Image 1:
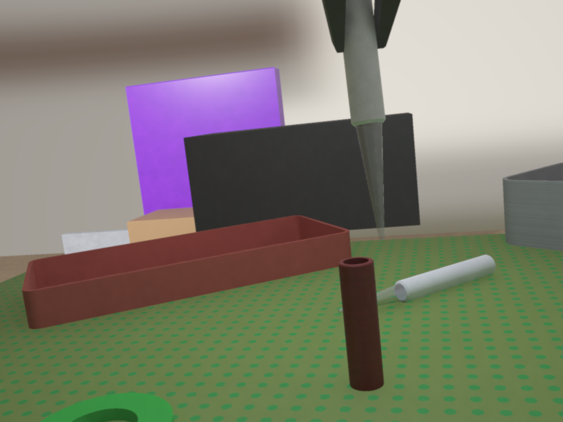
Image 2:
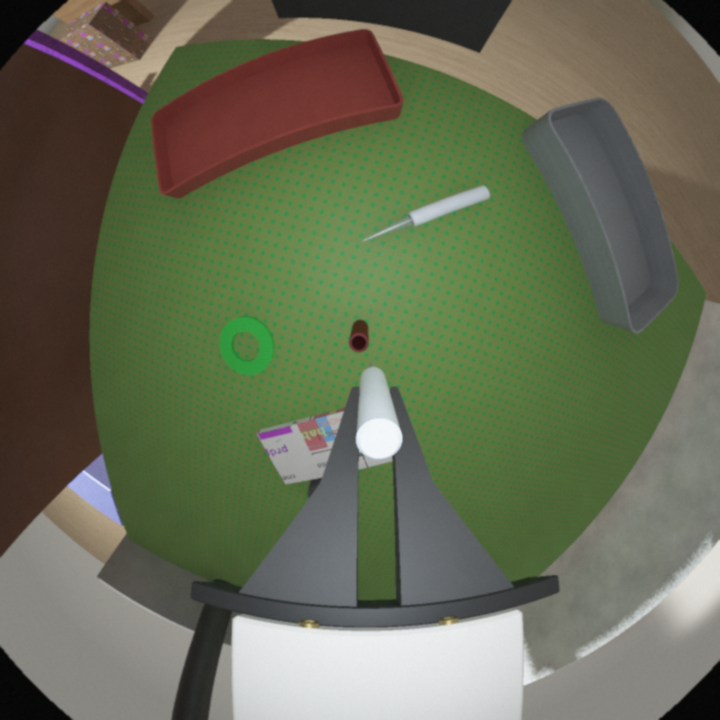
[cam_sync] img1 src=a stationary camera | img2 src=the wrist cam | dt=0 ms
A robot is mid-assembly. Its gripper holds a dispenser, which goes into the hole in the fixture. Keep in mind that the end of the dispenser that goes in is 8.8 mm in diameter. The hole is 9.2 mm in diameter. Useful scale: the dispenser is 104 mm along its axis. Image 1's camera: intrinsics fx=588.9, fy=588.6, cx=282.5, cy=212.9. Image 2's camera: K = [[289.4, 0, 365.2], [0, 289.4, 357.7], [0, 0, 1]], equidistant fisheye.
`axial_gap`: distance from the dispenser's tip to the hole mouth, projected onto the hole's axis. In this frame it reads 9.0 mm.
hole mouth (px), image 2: x=358, y=342

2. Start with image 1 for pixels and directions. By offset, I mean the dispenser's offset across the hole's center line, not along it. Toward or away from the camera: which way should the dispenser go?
Away from the camera

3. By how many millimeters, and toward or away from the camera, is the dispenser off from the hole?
8.4 mm toward the camera.

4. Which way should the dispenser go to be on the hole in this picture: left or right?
left

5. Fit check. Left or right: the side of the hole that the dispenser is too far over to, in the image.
Right
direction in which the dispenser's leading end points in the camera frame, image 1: [0.12, 0.99, 0.02]
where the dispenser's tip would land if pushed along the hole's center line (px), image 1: x=384, y=265
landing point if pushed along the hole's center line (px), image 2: x=370, y=358
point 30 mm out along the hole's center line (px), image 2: x=357, y=357
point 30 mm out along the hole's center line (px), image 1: x=348, y=177
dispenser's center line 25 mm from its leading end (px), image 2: x=372, y=372
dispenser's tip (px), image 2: x=371, y=363

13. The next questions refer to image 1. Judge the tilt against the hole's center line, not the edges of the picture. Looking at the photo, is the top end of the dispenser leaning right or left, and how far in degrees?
Left, 2°

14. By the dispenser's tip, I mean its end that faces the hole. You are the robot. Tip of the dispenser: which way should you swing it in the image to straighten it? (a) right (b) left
b
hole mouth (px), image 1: x=355, y=261

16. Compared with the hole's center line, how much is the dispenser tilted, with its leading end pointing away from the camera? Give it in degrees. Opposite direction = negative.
-8

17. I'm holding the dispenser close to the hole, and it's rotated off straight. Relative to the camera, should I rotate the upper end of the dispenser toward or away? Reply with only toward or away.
toward
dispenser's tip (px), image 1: x=381, y=239
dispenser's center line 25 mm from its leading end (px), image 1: x=373, y=165
